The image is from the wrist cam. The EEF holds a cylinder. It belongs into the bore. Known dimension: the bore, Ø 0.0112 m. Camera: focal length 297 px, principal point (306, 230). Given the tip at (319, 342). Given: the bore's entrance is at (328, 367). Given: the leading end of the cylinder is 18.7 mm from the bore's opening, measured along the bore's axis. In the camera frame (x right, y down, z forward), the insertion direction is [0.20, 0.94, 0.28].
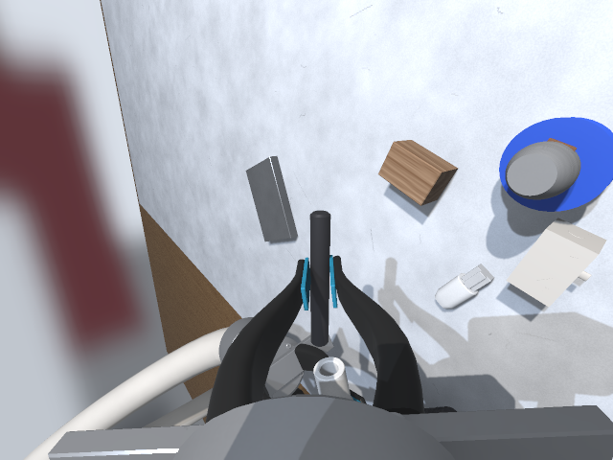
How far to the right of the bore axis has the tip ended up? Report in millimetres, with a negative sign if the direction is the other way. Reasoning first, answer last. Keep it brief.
Tip at (319, 342), bore at (328, 367)
Gap along the axis ≈ 18.7 mm
Pushed straight in, it lands at (325, 367)
Its miss has a component of 3.3 px to the left
Scale that way ≈ 1.65 px/mm
Offset = 3.3 / 1.65 = 2.0 mm
Answer: -2.0

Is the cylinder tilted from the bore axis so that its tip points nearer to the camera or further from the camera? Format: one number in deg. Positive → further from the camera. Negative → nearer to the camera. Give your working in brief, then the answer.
Tip at (319, 342)
50 mm back along its center line: (320, 265)
If it were straight, that would be at (302, 265)
The difference has a component of 2.0 px nearer to the camera
At about 0.74 px/mm, that's 2.0 / 0.74 = 2.7 mm
Its tail end leans asin(2.7 / 50) = 3° that way, so its tip points further from the camera
Answer: 3

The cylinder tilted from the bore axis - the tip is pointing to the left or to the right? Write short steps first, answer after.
Tip at (319, 342)
50 mm back along its center line: (320, 265)
If it were straight, that would be at (302, 265)
The difference has a component of 17.6 px to the right
At about 1.86 px/mm, that's 17.6 / 1.86 = 9.5 mm
Its tail end leans asin(9.5 / 50) = 11° that way, so its tip points to the left
Answer: left

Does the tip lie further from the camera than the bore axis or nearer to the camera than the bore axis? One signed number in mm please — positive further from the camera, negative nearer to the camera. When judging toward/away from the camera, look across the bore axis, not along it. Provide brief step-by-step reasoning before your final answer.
Tip at (319, 342), bore at (328, 367)
Gap along the axis ≈ 18.7 mm
Pushed straight in, it lands at (325, 367)
Its miss has a component of 0.9 px further from the camera
Scale that way ≈ 1.21 px/mm
Offset = 0.9 / 1.21 = 0.7 mm
Answer: 0.7

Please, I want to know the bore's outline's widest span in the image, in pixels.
18

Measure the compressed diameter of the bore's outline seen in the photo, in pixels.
13

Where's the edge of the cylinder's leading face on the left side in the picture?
(312, 342)

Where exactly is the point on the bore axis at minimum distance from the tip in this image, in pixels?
(323, 342)
